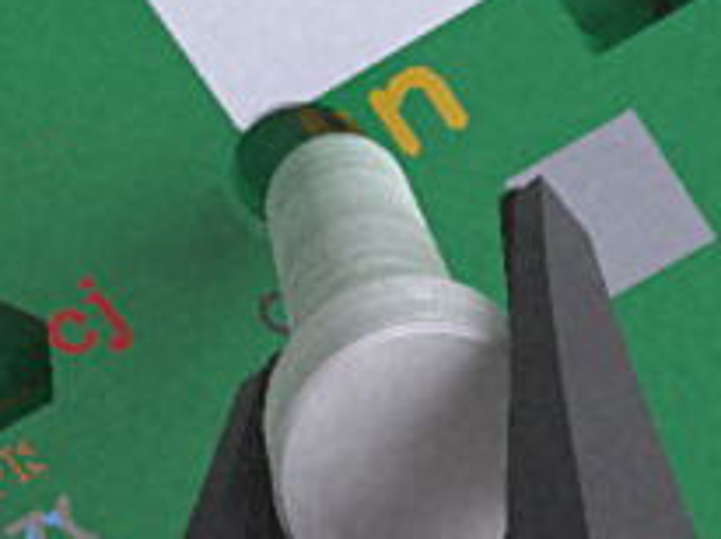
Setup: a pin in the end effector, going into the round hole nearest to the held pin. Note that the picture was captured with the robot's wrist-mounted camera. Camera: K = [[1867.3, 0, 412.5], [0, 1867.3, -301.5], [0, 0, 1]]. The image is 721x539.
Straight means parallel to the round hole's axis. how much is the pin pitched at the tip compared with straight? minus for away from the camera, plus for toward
-11°
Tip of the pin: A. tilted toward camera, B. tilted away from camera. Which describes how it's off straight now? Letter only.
B
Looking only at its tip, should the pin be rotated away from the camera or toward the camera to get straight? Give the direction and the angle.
Toward the camera, 11°
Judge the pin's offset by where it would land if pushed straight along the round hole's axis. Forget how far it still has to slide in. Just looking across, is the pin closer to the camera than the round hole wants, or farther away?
closer
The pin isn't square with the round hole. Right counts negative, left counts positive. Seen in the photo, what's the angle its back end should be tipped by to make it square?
7°
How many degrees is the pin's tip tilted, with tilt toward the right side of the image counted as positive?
-7°
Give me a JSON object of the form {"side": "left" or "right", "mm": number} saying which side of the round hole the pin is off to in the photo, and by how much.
{"side": "right", "mm": 3.7}
